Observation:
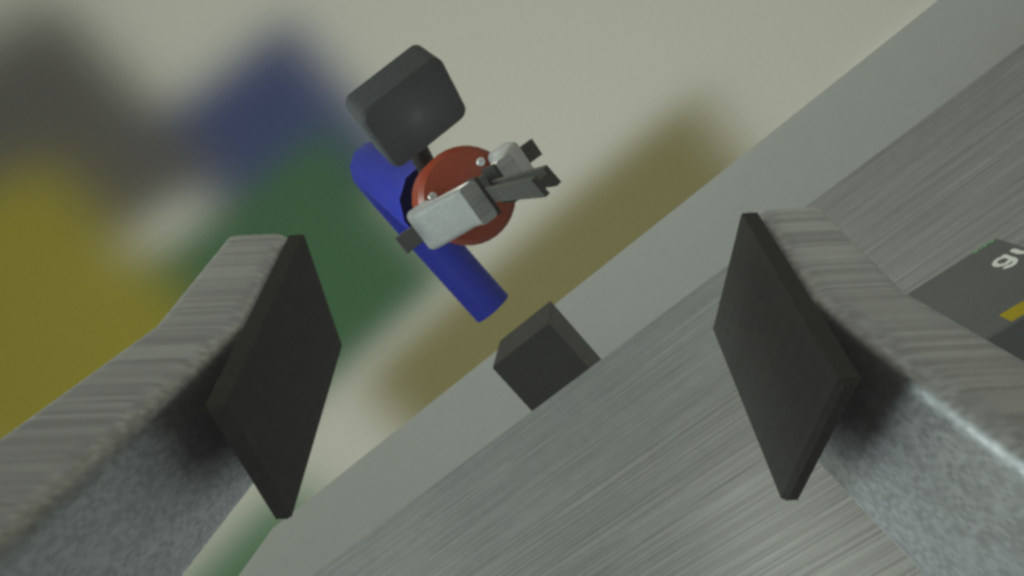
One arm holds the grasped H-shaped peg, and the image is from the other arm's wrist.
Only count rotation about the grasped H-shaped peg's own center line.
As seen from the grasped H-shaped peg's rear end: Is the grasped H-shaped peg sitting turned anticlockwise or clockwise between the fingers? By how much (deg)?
7 degrees clockwise

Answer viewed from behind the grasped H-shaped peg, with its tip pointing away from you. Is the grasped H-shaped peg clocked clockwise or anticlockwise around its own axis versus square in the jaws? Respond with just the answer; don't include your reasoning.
Clockwise

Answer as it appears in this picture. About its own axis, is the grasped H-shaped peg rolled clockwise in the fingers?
No
